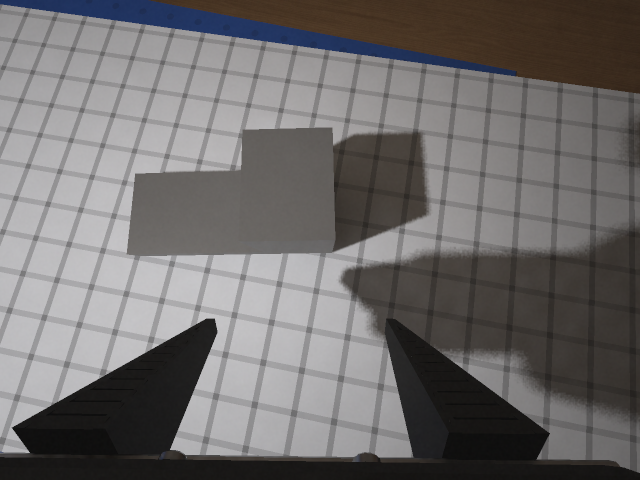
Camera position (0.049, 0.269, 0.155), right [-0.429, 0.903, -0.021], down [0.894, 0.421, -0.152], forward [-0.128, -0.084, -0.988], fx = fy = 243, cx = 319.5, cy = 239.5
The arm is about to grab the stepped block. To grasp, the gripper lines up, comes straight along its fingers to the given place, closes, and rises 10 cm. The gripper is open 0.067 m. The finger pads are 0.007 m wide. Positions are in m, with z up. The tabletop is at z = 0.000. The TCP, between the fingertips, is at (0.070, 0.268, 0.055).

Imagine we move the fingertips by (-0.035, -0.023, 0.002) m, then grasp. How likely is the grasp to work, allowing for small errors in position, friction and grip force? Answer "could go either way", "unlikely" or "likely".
could go either way

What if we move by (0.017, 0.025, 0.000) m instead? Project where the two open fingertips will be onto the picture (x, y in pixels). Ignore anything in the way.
(250, 397) and (427, 399)

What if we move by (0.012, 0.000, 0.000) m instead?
(201, 353) and (373, 354)

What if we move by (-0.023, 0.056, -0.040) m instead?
(355, 318) and (477, 318)
